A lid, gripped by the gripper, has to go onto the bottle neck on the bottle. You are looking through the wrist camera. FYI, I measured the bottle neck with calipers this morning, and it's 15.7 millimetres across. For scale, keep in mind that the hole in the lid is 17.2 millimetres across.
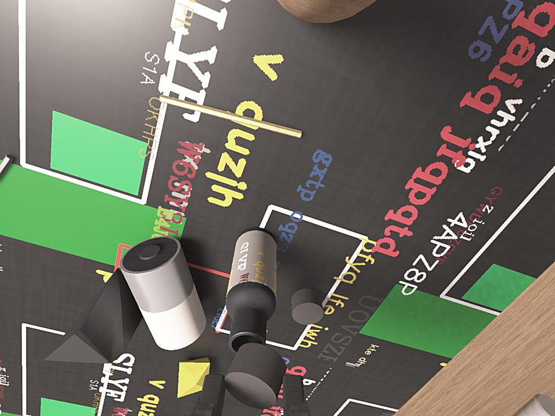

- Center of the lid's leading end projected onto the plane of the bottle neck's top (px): x=262, y=341
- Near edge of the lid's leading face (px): x=263, y=344
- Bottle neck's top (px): x=247, y=345
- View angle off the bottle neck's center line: 53.4°
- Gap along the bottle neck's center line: 8.6 mm
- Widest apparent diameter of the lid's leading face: 52 px
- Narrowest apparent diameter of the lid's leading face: 30 px
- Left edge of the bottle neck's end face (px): x=228, y=344
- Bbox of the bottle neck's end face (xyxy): [228, 332, 265, 357]
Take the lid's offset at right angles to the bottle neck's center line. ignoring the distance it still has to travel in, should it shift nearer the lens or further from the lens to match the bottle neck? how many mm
further from the lens, 2.8 mm
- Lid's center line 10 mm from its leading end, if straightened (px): x=260, y=385
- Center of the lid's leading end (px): x=262, y=360
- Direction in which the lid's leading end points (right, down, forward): [0.31, -0.48, 0.82]
